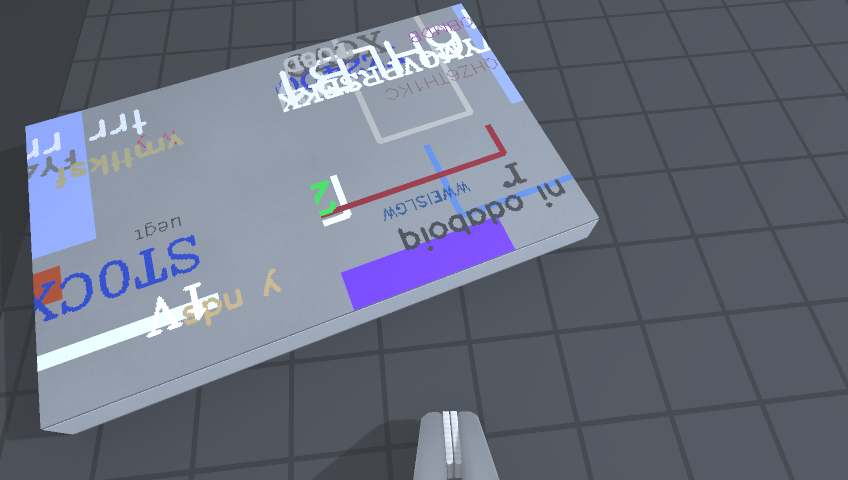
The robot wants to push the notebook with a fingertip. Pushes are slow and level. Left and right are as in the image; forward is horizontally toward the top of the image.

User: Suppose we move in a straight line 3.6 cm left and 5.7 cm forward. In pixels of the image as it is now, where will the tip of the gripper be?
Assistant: (321, 209)

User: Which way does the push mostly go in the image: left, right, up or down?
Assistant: up

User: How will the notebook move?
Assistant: It slides along with almost no turn.
